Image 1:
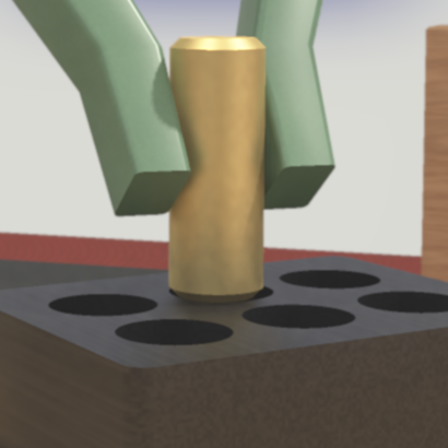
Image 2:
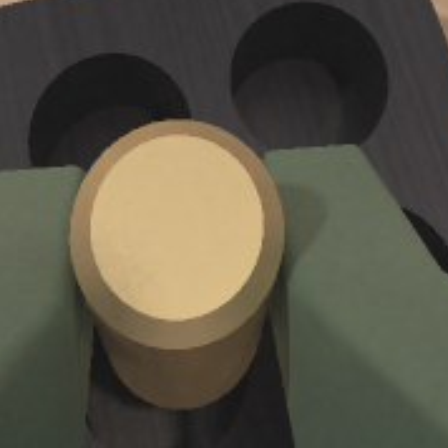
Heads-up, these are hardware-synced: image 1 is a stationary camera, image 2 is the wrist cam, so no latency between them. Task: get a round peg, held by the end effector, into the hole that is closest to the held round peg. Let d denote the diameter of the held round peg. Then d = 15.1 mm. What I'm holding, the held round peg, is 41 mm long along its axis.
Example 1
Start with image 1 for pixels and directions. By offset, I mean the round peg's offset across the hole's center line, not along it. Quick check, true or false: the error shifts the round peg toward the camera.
True

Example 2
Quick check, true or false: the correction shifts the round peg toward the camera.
False

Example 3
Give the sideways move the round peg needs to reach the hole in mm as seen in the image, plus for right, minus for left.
+0.9 mm

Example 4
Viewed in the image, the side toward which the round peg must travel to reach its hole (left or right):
Right

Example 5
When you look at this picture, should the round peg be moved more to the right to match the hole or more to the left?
right
